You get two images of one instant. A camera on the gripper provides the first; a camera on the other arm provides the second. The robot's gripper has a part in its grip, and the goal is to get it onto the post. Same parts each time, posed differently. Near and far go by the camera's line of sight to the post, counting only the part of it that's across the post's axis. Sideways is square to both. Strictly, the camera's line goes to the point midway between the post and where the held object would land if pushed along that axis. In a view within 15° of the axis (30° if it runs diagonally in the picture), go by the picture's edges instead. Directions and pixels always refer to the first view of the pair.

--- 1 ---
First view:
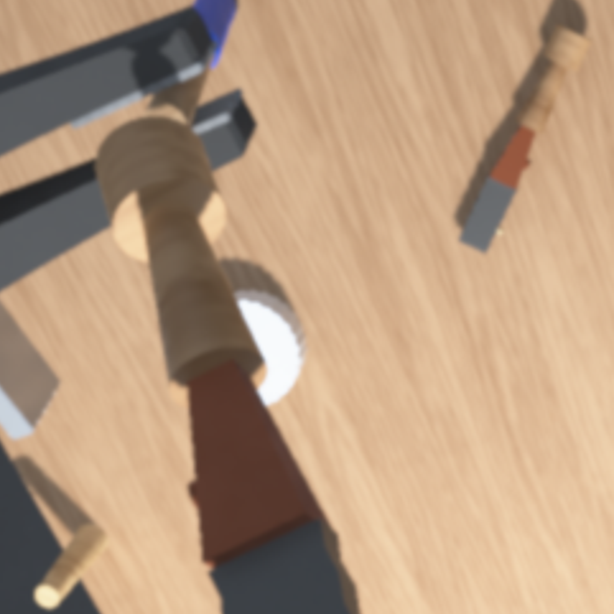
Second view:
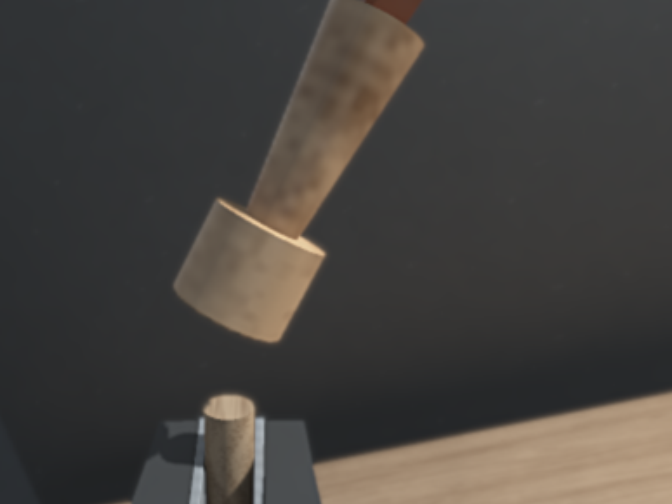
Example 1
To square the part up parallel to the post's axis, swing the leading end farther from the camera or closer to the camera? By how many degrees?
Farther, 12 degrees
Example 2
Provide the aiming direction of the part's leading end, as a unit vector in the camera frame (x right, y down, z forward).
[-0.32, -0.83, 0.46]

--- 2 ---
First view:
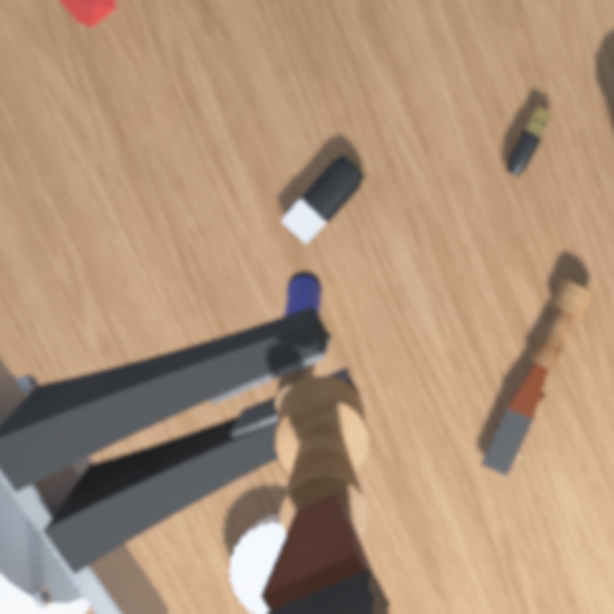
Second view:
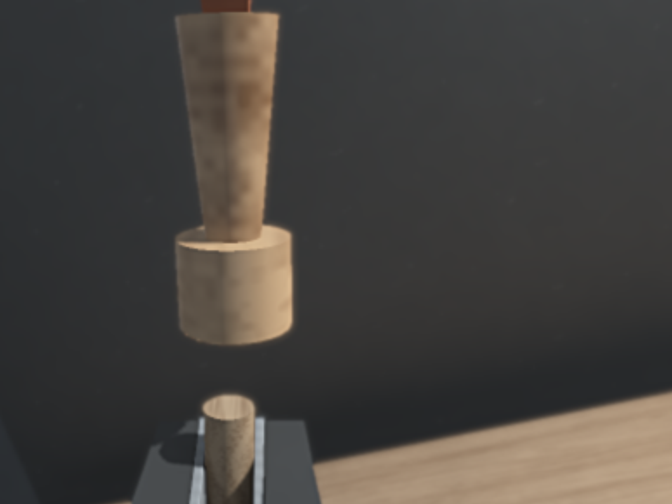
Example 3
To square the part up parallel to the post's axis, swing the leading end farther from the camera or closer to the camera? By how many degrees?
Closer, 1 degree
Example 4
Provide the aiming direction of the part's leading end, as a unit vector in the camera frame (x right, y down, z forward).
[-0.06, -0.42, 0.91]
